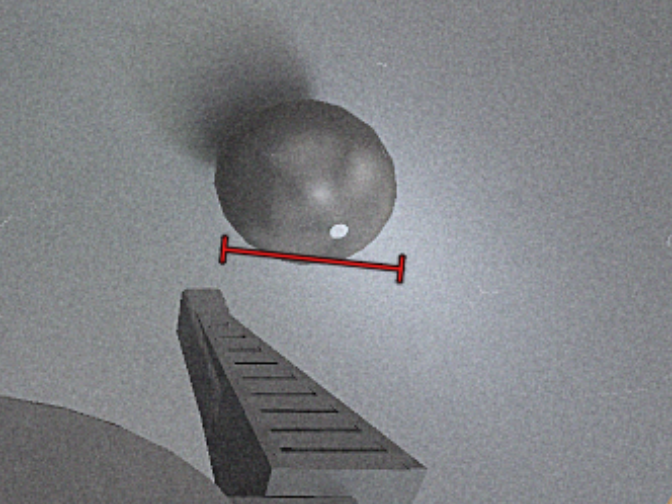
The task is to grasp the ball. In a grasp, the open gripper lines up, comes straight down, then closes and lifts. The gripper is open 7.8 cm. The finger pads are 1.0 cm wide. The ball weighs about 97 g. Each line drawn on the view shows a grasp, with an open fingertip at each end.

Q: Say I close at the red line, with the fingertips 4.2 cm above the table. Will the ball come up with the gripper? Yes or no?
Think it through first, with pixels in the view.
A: Open fingertips: (223, 249) and (400, 269)
Way in: clear.
The fingers overlap it by 1.1 cm from their tips.
They only catch its edge, so the first finger pushes it aside.
Answer: No
